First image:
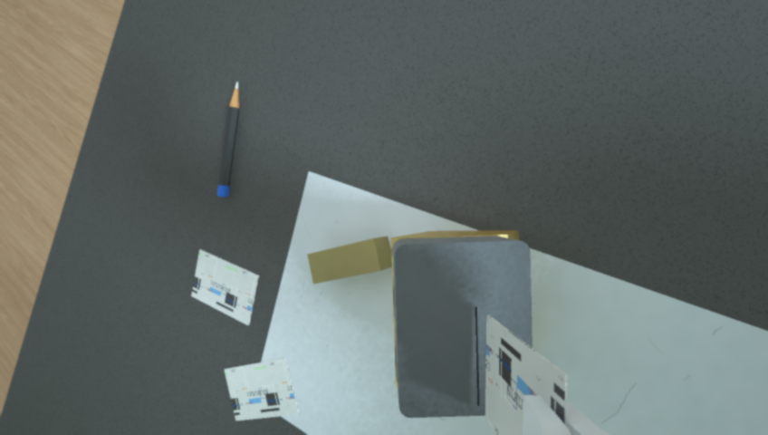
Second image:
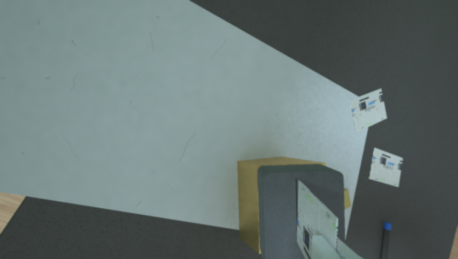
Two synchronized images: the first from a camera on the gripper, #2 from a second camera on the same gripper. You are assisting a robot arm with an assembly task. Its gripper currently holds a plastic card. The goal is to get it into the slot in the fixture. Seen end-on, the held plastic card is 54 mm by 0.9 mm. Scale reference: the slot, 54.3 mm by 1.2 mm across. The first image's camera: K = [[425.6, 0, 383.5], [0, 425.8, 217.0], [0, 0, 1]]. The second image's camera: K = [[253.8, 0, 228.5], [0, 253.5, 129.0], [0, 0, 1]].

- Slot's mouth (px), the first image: (477, 356)
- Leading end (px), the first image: (486, 366)
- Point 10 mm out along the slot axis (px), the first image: (481, 363)
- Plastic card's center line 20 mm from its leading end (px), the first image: (499, 381)
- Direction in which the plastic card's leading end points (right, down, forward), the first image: [-0.05, 0.00, 1.00]
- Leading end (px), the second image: (298, 210)
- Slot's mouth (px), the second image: (296, 207)
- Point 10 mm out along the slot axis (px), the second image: (300, 211)
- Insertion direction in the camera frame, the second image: [-0.01, -0.01, 1.00]
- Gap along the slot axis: 11.8 mm
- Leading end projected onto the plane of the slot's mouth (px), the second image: (294, 206)
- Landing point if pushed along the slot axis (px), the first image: (481, 358)
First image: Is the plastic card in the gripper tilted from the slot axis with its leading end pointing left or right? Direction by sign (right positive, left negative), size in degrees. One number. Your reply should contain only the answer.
-3
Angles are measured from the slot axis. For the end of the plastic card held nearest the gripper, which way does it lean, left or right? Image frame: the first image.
right
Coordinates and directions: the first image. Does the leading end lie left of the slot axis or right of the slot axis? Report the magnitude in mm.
2.2 mm right
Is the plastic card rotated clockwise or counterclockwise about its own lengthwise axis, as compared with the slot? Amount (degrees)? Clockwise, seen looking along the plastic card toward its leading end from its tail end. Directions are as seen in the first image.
3 degrees clockwise
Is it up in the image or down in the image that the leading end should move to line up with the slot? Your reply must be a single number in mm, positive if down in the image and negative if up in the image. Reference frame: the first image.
-1.2
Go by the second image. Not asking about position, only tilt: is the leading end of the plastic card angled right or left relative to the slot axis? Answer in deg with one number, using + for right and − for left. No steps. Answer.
3
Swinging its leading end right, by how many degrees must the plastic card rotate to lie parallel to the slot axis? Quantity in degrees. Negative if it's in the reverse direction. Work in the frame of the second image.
-3
